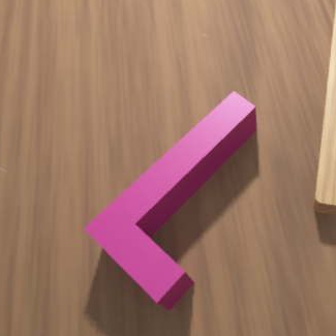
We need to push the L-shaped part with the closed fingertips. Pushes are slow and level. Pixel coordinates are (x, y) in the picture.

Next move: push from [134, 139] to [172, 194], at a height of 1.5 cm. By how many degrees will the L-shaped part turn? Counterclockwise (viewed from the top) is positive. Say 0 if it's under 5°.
0
